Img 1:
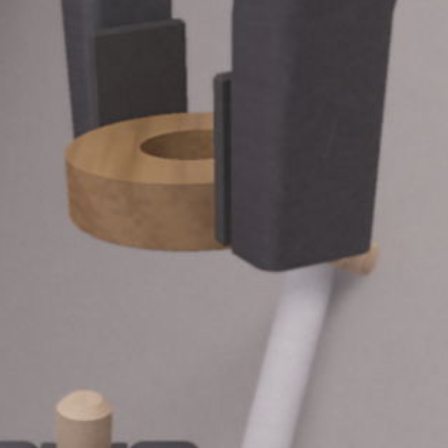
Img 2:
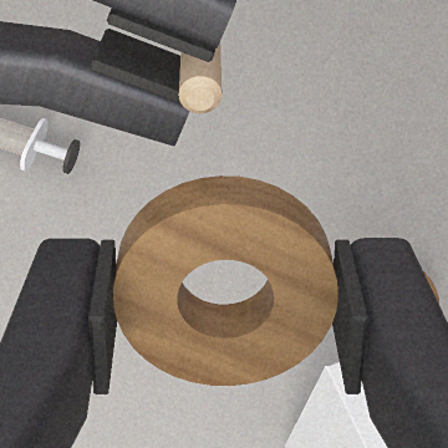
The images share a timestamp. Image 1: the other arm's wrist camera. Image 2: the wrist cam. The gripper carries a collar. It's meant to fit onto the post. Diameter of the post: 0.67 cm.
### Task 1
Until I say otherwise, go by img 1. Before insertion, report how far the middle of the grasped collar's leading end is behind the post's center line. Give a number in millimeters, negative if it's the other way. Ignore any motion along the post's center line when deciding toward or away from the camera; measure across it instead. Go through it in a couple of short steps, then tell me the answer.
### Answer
Img 1: leading end at (198,206), post at (84,398)
Img 2: leading end at (224,267), post at (200,99)
Let g be the gap along the axis, d the offset away from img 1's camera, and s the offset to the right in img 1
s ≈ 12.7 mm
In img 1 it looks 23.0 mm out along the axis: 0.9 g + 0.45 d - 0.02 s = 23.0
In img 2 it looks 3.7 mm across the axis (right is positive): 0.91 d - 0.42 s = 3.7
Solving: g = 20.9 mm, d = 9.9 mm
=> 9.9
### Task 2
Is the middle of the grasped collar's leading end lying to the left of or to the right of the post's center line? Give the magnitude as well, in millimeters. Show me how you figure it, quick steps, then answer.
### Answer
Leading end at (198,206), post at (84,398)
Gap along the axis ≈ 21.1 mm
Pushed straight on, it lands at (189,367)
Its miss has a component of 103.5 px to the right
Scale that way ≈ 8.14 px/mm
Offset = 103.5 / 8.14 = 12.7 mm
=> 12.7 mm right
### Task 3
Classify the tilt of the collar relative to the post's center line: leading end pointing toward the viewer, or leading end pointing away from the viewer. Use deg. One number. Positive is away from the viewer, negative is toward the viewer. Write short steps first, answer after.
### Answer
Leading end at (198,206)
10 mm back along its center line: (196,123)
If it were straight, that would be at (202,123)
The difference has a component of 0.5 px toward the viewer
At about 1.92 px/mm, that's 0.5 / 1.92 = 0.3 mm
Its back end leans asin(0.3 / 10) = 2° that way, so its leading end points away from the viewer
=> 2
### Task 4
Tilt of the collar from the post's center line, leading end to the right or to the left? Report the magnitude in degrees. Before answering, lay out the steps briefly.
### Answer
Leading end at (198,206)
10 mm back along its center line: (196,123)
If it were straight, that would be at (202,123)
The difference has a component of 6.3 px to the left
At about 8.73 px/mm, that's 6.3 / 8.73 = 0.7 mm
Its back end leans asin(0.7 / 10) = 4° that way, so its leading end points to the right
=> 4 deg right
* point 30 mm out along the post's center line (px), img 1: (87,150)
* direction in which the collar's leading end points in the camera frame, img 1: [0.07, 0.90, 0.43]
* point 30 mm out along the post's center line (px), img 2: (199,217)
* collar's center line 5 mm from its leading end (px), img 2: (225,288)
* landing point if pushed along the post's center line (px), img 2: (222,182)
